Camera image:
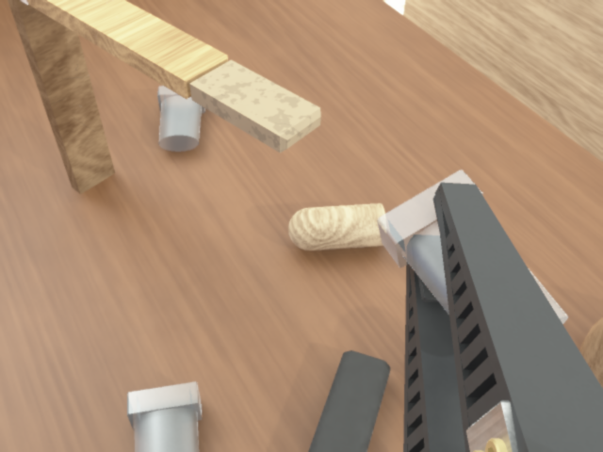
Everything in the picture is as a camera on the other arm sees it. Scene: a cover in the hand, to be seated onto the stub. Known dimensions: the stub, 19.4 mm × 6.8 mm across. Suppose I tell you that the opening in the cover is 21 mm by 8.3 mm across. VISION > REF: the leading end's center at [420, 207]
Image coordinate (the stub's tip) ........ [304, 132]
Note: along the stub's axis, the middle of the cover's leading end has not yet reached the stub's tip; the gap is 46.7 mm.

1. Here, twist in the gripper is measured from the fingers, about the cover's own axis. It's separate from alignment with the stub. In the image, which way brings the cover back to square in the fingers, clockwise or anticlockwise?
clockwise
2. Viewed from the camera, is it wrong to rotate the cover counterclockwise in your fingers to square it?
Yes
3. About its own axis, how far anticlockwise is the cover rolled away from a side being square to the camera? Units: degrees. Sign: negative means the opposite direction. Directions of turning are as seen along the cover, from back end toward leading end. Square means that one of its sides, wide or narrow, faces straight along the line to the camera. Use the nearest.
-16
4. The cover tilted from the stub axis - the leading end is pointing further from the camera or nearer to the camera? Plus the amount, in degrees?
11 degrees further
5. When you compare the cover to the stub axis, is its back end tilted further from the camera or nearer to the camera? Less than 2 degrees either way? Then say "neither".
nearer
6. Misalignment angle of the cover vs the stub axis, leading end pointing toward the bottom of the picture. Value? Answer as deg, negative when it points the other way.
-19
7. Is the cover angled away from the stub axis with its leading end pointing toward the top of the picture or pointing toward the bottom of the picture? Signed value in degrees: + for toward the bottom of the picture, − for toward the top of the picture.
-19
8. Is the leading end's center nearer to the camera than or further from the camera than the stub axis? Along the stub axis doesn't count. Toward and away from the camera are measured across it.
nearer
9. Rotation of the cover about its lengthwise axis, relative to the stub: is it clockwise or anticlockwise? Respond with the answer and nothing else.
anticlockwise
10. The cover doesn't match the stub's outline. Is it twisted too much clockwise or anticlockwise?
anticlockwise
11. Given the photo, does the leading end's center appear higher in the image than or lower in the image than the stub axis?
lower
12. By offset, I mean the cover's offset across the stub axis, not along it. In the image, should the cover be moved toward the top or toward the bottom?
Top
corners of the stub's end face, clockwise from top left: [287, 140], [320, 116], [320, 124], [287, 148]
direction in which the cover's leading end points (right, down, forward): [-0.46, -0.71, 0.53]
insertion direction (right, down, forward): [-0.75, -0.49, 0.44]
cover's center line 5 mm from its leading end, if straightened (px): [435, 215]
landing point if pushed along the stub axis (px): [296, 135]
